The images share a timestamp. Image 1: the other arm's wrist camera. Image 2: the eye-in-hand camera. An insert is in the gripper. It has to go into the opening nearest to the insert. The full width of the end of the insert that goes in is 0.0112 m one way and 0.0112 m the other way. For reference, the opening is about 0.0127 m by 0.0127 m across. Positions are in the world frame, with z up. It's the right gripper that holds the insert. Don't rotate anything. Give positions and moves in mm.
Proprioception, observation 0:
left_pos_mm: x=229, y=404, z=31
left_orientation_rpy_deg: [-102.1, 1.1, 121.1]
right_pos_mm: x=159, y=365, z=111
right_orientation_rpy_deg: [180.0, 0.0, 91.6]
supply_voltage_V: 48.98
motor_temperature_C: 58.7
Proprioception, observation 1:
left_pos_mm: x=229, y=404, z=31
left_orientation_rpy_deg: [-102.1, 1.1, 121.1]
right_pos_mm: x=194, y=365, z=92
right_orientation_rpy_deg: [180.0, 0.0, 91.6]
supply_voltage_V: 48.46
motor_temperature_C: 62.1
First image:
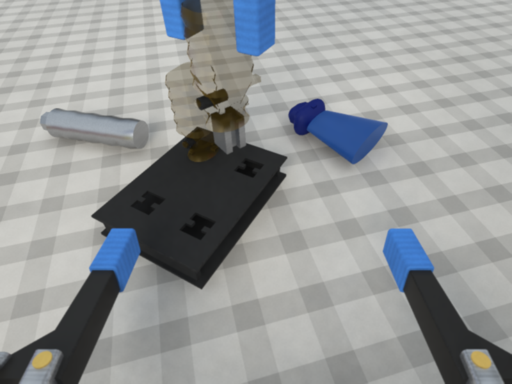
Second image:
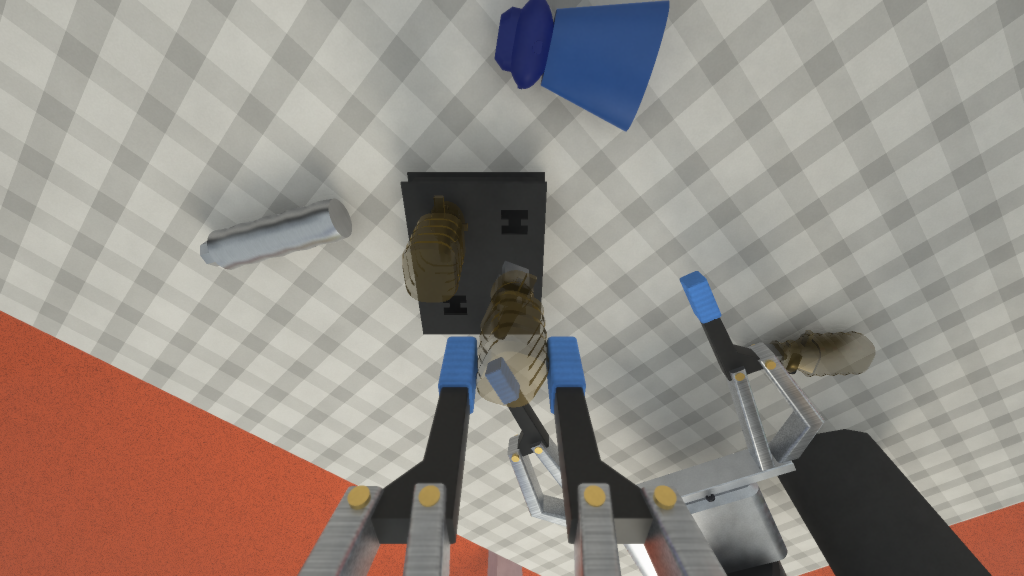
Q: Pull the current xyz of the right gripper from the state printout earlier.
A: x=194, y=365, z=92
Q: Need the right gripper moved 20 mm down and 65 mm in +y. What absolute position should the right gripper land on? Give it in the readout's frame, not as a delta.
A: x=194, y=430, z=72
